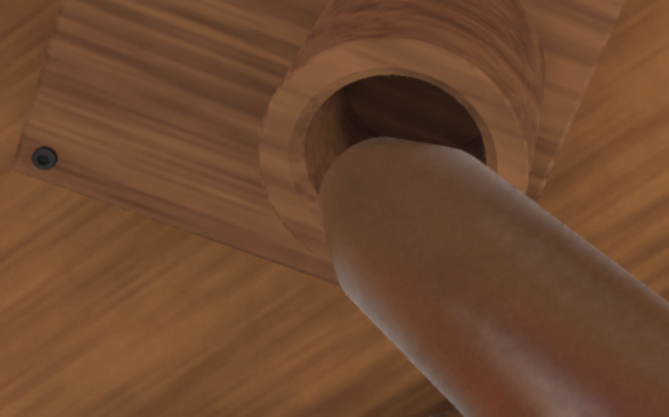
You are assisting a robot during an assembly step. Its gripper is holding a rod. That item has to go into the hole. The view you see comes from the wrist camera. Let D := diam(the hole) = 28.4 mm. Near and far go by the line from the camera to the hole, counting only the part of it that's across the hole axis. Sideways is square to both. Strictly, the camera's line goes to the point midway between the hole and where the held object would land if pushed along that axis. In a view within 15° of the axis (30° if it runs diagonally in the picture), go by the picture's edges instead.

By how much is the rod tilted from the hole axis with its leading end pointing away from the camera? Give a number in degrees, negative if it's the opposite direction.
15

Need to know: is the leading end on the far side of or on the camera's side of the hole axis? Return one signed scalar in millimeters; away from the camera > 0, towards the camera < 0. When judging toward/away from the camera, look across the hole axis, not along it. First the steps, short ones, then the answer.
Leading end at [373, 192], hole at [393, 163]
Gap along the axis ≈ 16.4 mm
Pushed straight in, it lands at [392, 142]
Its miss has a component of 19.7 px towards the camera
Scale that way ≈ 5.8 px/mm
Offset = 19.7 / 5.8 = 3.4 mm
Final answer: -3.4

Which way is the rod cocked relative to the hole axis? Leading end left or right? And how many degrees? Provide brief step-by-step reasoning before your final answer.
Leading end at [373, 192]
50 mm back along its center line: [549, 346]
If it were straight, that would be at [295, 393]
The difference has a component of 224.0 px right
At about 8.54 px/mm, that's 224.0 / 8.54 = 26.2 mm
Its tail end leans asin(26.2 / 50) = 32° that way, so its leading end points left
Final answer: left, 32°

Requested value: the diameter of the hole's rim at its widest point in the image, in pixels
184 px

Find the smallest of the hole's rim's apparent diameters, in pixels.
162 px

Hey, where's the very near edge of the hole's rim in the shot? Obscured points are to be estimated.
[422, 86]

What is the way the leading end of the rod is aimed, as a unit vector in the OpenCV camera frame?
[-0.57, -0.27, 0.77]
